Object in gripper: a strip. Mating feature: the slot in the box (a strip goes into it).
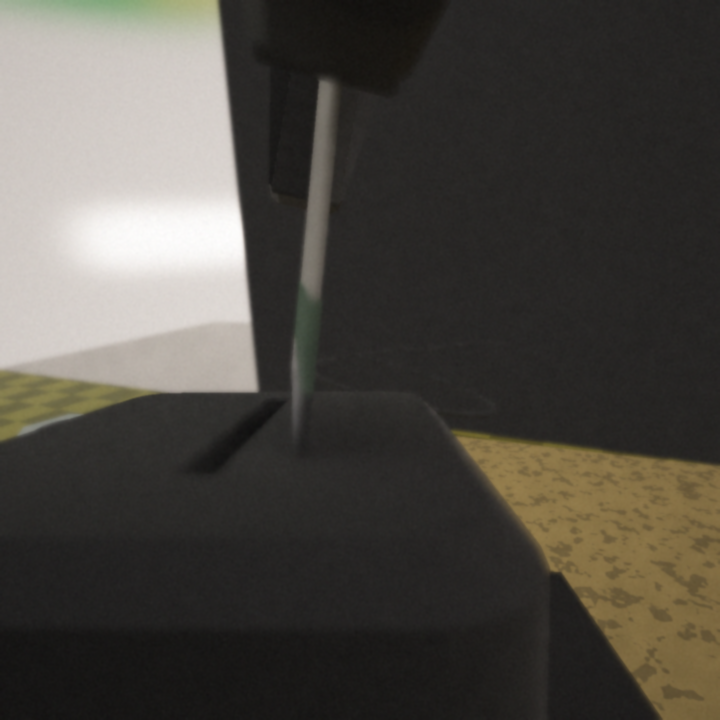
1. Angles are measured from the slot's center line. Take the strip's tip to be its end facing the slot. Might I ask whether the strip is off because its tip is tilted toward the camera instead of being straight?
No
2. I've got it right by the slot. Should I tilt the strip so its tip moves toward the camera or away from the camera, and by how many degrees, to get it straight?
Tip toward the camera, 7°
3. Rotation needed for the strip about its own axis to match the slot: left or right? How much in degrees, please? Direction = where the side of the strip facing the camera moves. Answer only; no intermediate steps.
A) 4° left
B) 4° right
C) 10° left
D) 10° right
C
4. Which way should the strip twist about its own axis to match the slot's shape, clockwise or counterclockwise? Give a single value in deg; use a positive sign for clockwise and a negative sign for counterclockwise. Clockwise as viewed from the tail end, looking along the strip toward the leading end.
+10
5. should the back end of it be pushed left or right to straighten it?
left
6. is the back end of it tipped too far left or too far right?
right
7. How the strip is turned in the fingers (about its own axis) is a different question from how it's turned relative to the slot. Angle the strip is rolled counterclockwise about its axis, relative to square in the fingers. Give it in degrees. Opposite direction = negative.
0
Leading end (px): (296, 398)
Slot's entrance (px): (249, 423)
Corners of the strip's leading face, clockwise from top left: (291, 368), (297, 368), (305, 452), (294, 451)
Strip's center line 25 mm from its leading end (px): (325, 100)
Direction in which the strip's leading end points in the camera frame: [-0.12, 0.98, 0.18]
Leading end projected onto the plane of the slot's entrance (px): (297, 418)
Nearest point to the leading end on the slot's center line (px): (249, 403)
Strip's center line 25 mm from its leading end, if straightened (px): (291, 111)
